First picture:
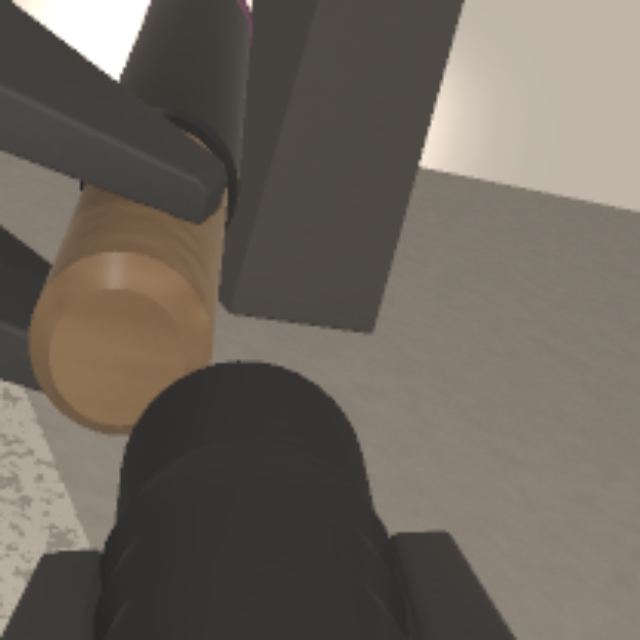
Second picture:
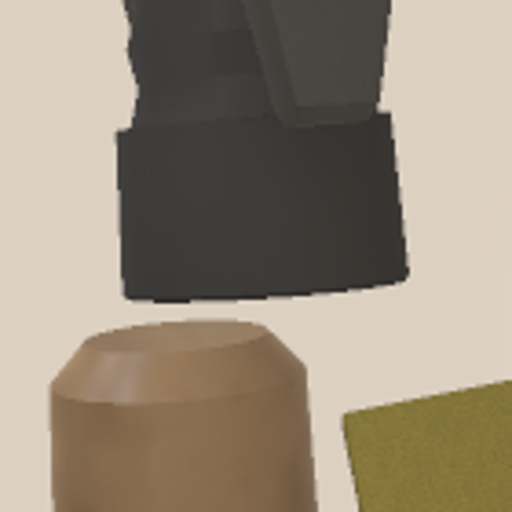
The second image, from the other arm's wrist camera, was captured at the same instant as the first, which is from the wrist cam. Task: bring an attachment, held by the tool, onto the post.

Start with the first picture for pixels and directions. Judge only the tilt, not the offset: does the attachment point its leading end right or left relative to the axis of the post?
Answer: Left

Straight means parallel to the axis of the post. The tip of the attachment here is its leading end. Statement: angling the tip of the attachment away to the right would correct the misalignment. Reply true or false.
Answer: true
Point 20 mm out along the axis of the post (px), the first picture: [75, 528]
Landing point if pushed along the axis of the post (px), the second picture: [266, 299]

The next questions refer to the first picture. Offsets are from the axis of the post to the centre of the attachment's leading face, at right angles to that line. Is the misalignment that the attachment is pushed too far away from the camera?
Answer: Yes

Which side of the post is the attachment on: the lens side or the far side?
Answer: the far side
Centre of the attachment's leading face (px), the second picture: [265, 288]
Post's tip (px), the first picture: [117, 357]
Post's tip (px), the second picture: [175, 335]
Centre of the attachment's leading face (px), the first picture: [242, 479]
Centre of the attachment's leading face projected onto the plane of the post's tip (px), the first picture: [243, 474]
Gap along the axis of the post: 0.7 mm

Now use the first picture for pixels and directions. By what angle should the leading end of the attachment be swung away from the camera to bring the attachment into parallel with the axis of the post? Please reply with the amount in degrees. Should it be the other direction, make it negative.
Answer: 0
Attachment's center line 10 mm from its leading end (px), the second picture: [253, 124]
